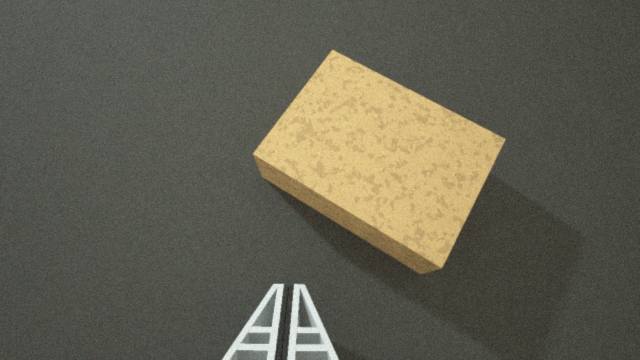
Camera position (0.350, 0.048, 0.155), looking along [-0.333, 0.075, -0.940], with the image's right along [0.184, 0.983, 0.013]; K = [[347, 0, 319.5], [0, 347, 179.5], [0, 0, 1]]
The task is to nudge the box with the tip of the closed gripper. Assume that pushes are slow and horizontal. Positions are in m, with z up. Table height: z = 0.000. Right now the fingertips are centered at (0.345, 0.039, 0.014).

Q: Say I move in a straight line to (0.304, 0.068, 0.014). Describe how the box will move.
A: It slides, and turns clockwise by about 5° (seen from above).

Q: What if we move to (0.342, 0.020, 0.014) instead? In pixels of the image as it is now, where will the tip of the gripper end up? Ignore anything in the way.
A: (237, 296)

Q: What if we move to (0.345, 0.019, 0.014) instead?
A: (235, 306)

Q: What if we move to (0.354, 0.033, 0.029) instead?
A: (270, 326)

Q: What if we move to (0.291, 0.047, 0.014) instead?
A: (286, 165)
